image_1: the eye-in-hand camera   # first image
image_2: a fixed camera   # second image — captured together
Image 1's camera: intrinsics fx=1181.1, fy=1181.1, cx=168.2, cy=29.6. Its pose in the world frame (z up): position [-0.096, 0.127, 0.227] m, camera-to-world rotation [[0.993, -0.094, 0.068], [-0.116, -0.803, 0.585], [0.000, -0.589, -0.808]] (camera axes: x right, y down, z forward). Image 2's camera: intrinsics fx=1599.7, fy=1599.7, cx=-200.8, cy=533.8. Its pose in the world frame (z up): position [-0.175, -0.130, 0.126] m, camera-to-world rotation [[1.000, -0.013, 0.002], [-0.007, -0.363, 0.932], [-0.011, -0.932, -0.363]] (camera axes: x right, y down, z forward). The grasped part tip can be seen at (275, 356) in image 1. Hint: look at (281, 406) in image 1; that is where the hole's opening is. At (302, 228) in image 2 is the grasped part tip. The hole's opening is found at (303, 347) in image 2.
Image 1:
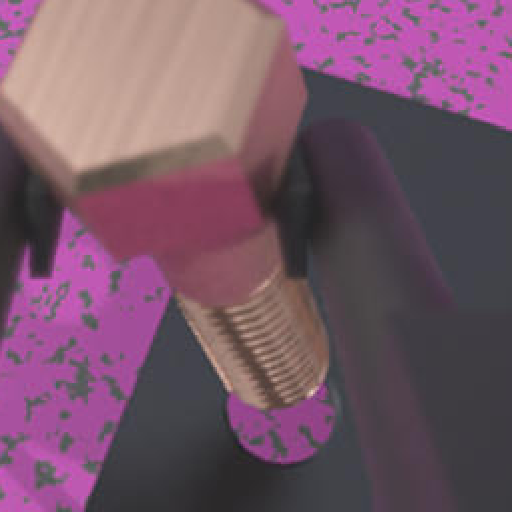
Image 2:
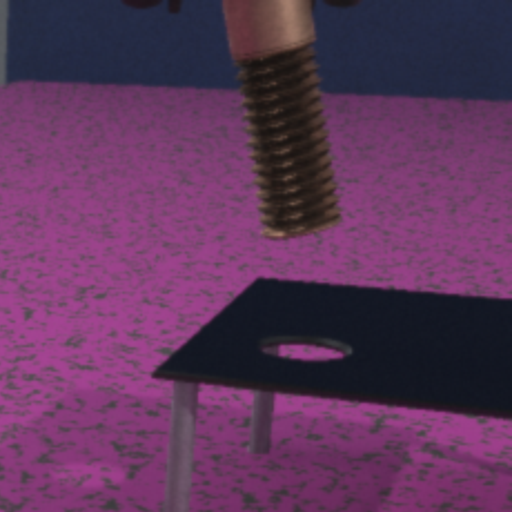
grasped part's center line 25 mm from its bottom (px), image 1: (239, 281)
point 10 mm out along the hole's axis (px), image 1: (286, 384)
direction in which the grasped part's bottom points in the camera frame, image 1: [0.25, 0.58, 0.77]
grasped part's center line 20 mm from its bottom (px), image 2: (286, 128)
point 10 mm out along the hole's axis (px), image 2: (308, 298)
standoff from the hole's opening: 24.3 mm
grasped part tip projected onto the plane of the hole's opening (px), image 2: (290, 348)
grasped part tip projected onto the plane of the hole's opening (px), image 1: (263, 413)

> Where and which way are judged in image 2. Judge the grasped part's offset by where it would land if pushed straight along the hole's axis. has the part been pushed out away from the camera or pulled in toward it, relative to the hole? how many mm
pulled in toward the camera, 1.6 mm

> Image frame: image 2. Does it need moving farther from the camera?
Yes.

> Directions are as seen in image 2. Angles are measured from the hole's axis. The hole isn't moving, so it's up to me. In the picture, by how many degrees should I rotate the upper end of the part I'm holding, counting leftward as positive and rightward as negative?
-14°

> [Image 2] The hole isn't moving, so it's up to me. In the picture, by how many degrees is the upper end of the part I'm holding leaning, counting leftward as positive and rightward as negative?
14°

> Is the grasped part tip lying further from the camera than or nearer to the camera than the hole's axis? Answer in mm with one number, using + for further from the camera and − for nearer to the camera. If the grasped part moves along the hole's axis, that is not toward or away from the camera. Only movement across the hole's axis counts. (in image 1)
-1.8
